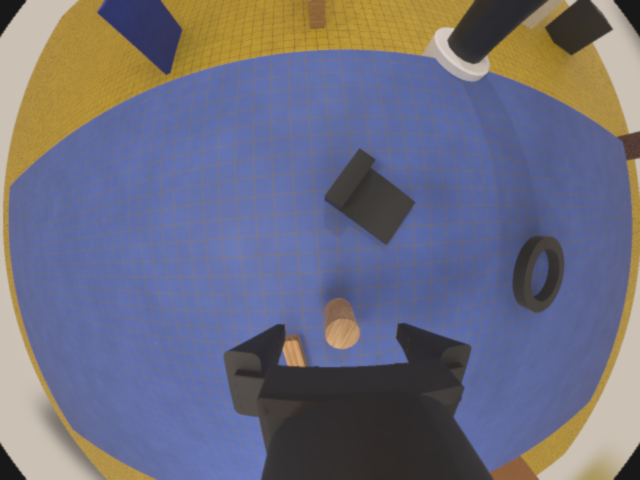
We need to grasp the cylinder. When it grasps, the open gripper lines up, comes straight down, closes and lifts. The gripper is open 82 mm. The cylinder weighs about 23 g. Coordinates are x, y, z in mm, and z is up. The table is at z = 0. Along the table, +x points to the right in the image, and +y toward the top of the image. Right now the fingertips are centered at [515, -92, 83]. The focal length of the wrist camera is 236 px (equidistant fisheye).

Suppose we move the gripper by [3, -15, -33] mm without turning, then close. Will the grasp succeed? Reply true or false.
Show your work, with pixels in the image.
Open fingertips: [294, 330] and [387, 329]
Their height above the table: 51 mm
Way in: clear.
The fingers overlap it by 6 mm from their tips.
Width at the pads: 28 mm
Once gripped, the pads press on it head-on.
Weight: about 23 g
Center of mass: [340, 321], 0 mm horizontally from the middle of where it's gripped
The pads can hold that.
Answer: true

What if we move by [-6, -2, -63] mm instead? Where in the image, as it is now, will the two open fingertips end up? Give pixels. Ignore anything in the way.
[289, 305] and [372, 306]

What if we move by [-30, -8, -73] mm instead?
[267, 307] and [347, 309]
